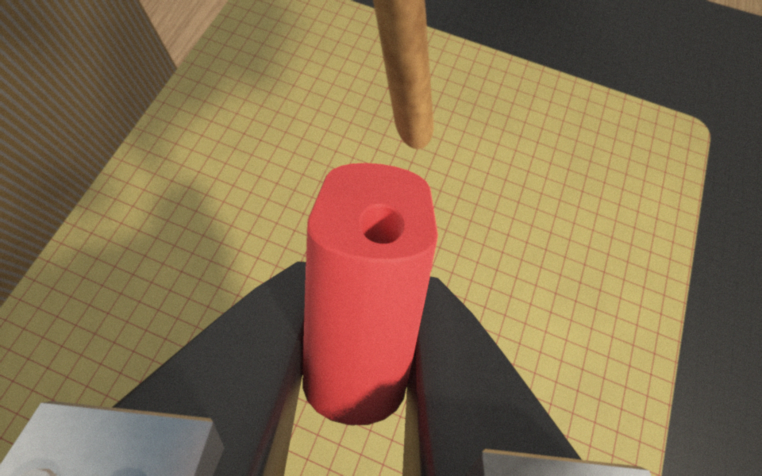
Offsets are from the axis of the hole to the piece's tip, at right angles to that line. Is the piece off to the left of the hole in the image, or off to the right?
It's off to the right.

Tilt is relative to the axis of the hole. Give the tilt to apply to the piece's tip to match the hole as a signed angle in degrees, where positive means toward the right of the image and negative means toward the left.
-13°

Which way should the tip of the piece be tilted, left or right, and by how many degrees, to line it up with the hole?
Left, 13 degrees

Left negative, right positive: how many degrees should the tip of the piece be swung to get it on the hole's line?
-13°

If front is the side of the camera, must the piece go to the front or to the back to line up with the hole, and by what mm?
To the front, 0.8 mm.

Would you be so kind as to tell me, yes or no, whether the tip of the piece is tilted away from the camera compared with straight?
Yes

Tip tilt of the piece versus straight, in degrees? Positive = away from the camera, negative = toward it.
+30°

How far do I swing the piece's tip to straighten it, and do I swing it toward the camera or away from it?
30°, toward the camera

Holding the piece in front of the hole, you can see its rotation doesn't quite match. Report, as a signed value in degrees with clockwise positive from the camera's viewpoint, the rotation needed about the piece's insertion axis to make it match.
+8 degrees

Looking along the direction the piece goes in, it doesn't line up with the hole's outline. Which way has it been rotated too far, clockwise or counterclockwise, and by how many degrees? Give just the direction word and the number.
counterclockwise 8

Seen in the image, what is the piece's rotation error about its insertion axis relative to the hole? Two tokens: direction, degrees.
anticlockwise 8
